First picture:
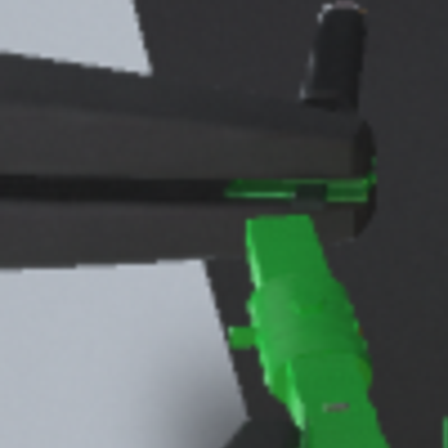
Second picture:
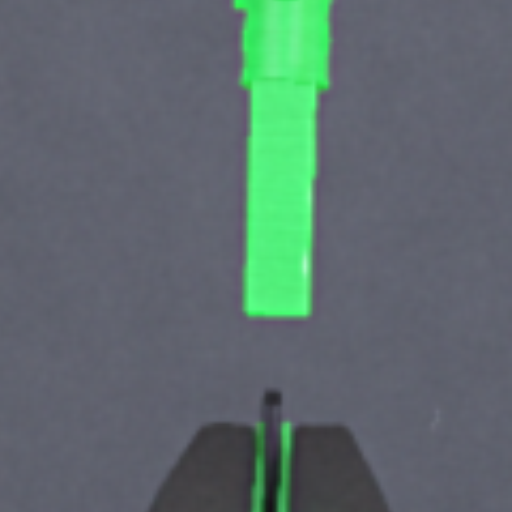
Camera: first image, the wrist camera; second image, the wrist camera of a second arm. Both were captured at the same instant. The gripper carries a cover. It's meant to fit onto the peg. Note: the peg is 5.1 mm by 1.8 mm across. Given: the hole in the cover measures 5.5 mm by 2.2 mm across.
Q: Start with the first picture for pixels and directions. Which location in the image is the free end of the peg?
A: (308, 205)
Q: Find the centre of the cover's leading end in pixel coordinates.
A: (278, 235)
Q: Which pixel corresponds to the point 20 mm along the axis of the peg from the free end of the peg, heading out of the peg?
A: (298, 256)
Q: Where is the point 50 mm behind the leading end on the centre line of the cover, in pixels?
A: (330, 409)
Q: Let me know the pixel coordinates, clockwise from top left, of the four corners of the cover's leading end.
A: (245, 218), (309, 213), (310, 251), (247, 256)
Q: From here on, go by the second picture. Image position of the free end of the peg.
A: (272, 398)
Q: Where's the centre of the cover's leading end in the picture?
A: (277, 312)
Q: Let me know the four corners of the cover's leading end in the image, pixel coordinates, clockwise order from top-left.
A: (248, 308), (308, 310), (308, 317), (244, 314)
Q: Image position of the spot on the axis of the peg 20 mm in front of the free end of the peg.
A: (270, 207)
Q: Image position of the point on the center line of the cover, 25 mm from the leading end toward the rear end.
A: (285, 58)
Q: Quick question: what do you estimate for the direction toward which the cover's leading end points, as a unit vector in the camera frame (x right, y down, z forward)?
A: [-0.03, 0.99, -0.11]
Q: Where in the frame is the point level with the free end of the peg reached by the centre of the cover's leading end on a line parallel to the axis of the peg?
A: (278, 410)
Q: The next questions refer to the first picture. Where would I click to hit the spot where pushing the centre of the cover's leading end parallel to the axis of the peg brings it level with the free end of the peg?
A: (284, 209)
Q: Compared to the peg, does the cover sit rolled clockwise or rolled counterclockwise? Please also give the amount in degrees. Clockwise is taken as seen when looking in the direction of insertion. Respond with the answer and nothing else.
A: 0.0°
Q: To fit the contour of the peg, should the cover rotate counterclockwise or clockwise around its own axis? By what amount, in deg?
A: 0.0°
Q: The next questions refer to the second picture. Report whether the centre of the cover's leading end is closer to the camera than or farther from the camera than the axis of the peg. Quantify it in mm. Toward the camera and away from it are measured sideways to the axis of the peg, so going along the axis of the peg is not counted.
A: closer, 3.7 mm
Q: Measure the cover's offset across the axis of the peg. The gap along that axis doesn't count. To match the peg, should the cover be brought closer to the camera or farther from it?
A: Farther
